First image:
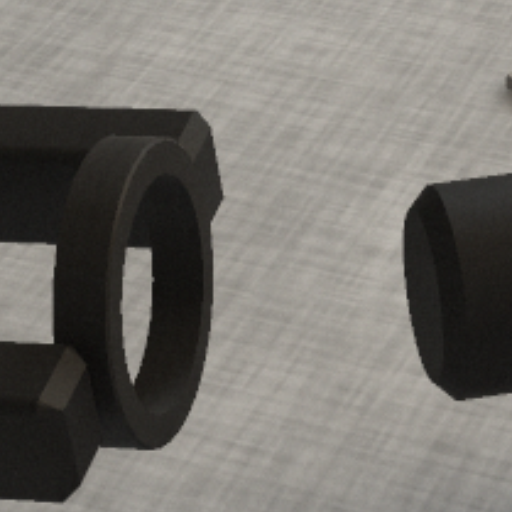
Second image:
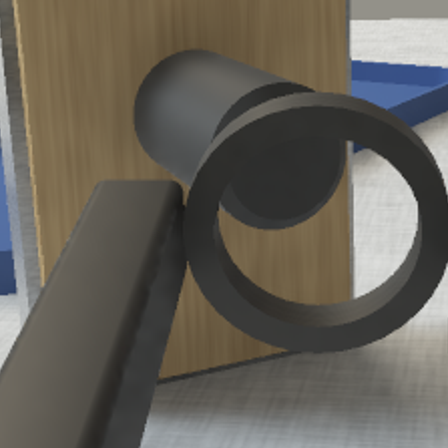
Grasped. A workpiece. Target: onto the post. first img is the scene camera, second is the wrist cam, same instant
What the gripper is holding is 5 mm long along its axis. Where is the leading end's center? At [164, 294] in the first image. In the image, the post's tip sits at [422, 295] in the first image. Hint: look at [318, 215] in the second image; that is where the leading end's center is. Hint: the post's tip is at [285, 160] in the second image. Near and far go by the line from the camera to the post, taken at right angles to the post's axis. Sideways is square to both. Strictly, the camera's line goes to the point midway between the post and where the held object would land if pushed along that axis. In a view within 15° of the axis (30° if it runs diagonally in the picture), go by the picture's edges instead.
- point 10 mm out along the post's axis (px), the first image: [321, 310]
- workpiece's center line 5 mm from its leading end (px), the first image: [116, 291]
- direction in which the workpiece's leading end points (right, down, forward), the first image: [0.97, 0.05, -0.24]
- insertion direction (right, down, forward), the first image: [0.97, -0.14, 0.18]
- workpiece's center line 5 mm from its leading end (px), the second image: [318, 233]
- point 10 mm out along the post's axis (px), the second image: [316, 177]
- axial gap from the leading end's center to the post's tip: 24.2 mm
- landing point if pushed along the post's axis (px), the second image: [240, 169]
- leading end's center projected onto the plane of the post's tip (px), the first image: [407, 260]
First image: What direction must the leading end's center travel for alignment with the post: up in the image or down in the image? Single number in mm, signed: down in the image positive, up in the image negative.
3.6
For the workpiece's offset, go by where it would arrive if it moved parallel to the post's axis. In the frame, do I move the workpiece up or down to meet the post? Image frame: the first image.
down
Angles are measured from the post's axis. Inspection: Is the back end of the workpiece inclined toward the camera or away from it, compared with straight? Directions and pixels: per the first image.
The back end is inclined 25° away from the camera.
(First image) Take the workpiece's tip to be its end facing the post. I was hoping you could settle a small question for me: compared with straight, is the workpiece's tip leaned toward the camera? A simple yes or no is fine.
Yes
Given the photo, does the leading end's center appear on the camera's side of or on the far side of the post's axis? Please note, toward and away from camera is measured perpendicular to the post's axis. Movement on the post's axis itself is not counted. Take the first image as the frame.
far side
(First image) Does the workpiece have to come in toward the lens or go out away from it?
in
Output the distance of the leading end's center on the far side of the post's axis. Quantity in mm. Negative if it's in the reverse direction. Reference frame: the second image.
-5.3
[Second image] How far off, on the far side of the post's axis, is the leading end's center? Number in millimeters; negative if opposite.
-5.3
